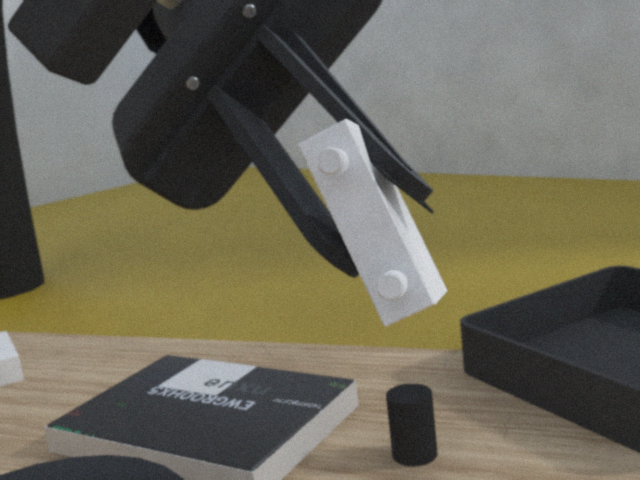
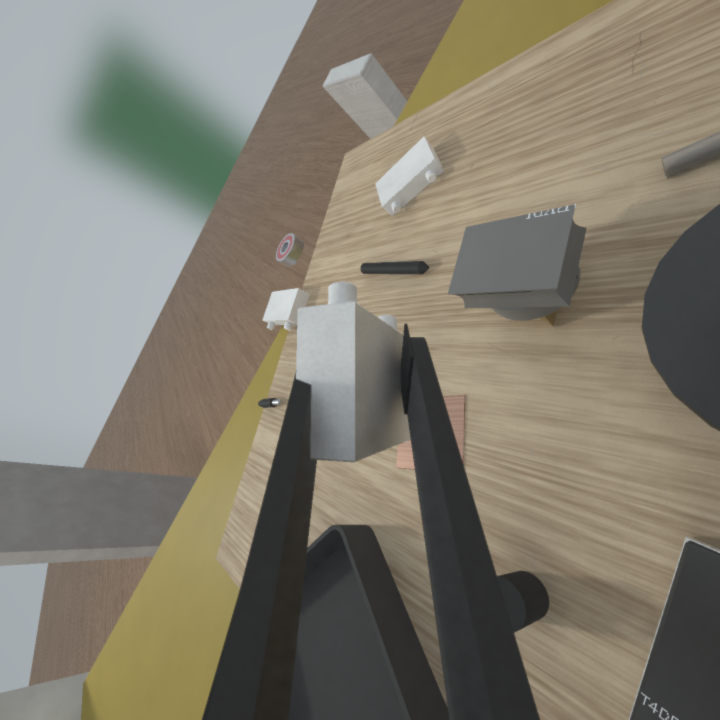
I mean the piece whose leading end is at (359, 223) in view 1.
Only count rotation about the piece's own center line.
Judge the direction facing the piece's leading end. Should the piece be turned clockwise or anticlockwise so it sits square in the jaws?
anticlockwise
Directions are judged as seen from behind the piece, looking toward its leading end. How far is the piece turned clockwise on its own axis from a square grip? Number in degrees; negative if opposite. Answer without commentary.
-22
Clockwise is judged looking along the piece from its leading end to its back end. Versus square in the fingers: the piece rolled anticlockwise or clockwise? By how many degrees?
clockwise, 22°
